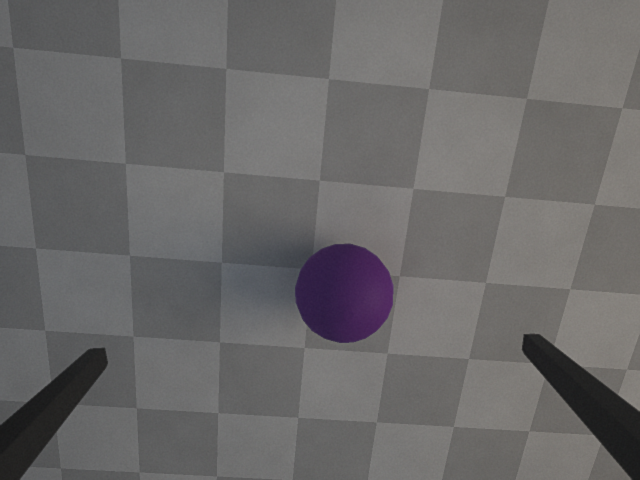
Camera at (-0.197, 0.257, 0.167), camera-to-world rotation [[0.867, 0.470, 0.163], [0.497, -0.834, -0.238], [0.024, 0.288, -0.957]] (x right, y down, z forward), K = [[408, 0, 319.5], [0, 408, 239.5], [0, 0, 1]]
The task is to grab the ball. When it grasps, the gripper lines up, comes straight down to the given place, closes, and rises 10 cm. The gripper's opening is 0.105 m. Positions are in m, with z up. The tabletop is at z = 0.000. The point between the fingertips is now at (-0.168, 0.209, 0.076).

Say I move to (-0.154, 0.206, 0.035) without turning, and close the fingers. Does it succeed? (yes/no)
no

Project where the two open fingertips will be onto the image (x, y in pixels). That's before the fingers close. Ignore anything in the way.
(194, 314) and (489, 304)

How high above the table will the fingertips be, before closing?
0.035 m
